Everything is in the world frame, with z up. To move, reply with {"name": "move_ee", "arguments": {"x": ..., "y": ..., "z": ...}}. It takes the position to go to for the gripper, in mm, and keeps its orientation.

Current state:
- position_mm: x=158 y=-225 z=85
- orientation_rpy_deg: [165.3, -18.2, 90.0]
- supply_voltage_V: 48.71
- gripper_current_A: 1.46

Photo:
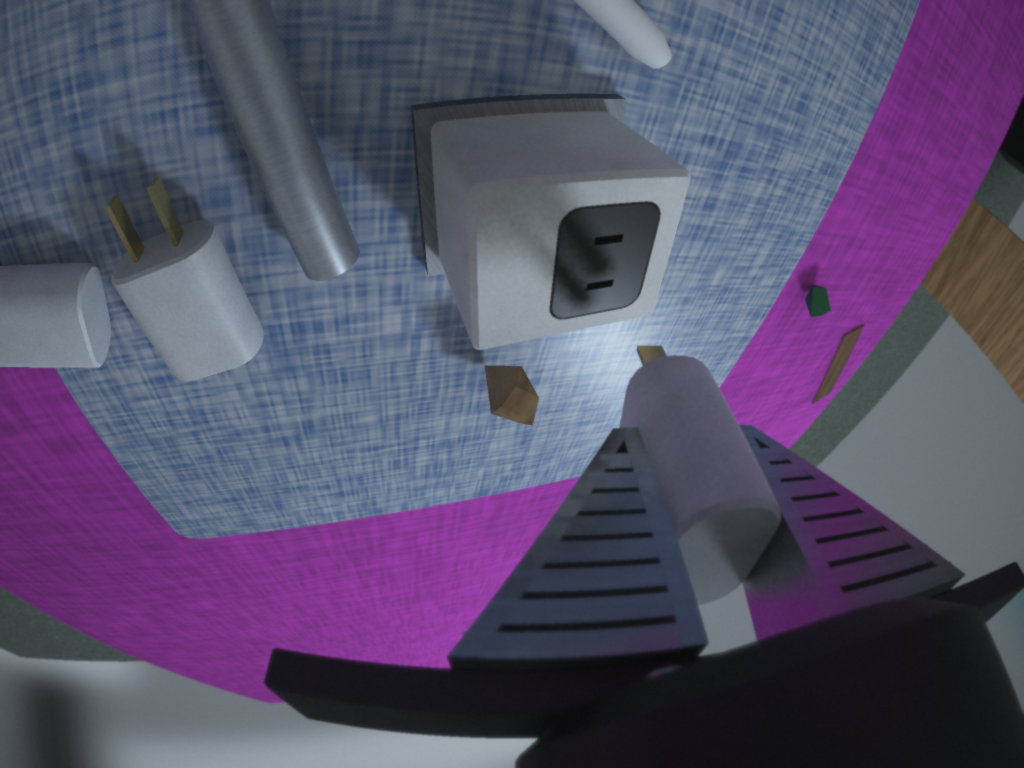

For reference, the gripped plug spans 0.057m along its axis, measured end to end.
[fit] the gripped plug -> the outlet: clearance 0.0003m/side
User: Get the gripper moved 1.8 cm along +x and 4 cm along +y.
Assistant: {"name": "move_ee", "arguments": {"x": 176, "y": -185, "z": 85}}
